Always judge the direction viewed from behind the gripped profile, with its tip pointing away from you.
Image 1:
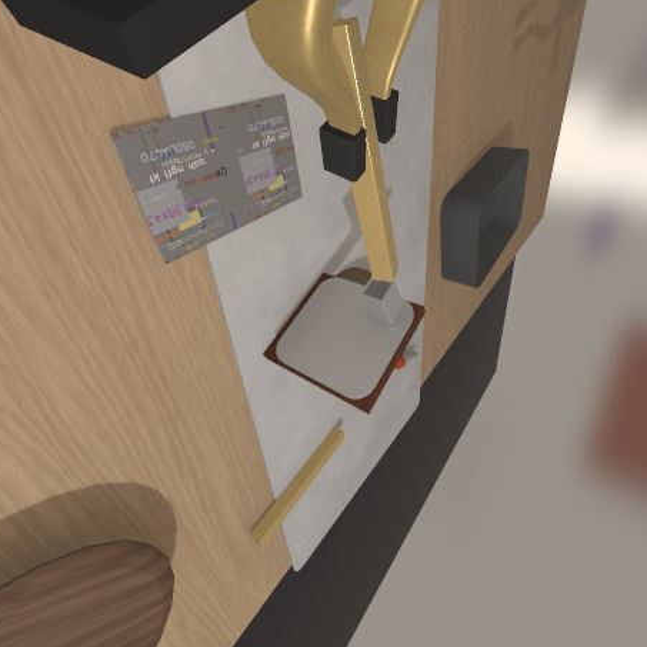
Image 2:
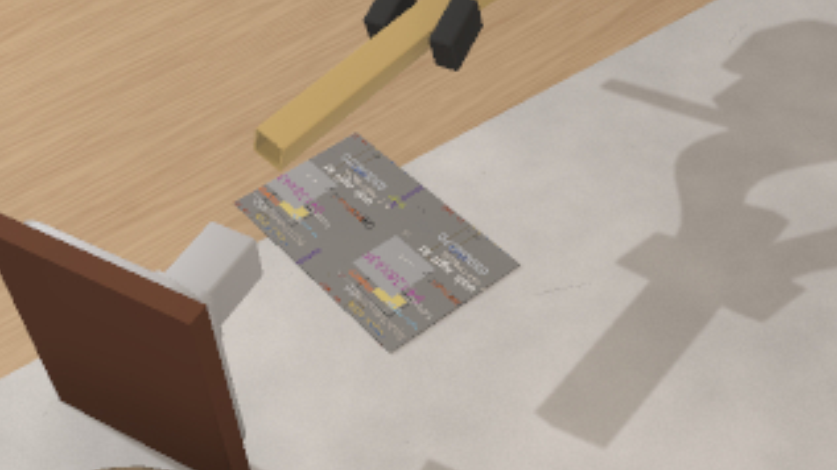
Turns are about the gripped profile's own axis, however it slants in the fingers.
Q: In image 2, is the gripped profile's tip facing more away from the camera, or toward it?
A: Toward
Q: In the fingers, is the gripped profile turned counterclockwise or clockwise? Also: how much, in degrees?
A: 16 degrees counterclockwise
